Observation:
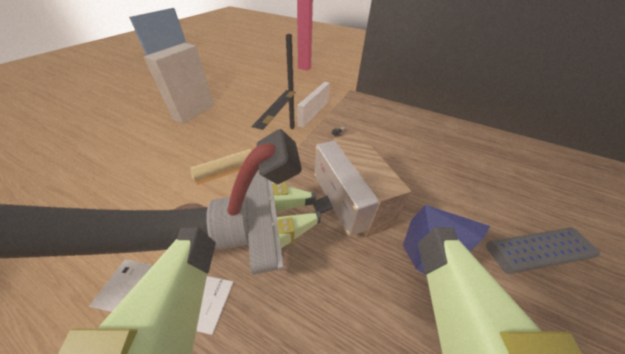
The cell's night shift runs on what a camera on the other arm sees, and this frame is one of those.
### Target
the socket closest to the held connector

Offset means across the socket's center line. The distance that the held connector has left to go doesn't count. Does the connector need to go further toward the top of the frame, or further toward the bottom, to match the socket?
Further toward the bottom
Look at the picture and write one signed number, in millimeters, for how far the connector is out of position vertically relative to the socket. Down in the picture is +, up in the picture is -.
-11.8 mm
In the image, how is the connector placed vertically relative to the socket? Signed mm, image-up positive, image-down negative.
+11.8 mm
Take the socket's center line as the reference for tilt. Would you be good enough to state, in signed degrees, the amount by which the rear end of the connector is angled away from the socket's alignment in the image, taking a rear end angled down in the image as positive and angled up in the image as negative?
+7°
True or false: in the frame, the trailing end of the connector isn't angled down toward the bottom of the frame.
False
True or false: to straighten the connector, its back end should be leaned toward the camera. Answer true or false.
true
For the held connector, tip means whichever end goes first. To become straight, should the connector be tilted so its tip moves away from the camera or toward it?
It should be tilted so its tip moves away from the camera.
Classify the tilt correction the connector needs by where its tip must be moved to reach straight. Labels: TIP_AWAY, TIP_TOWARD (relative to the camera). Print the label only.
TIP_AWAY
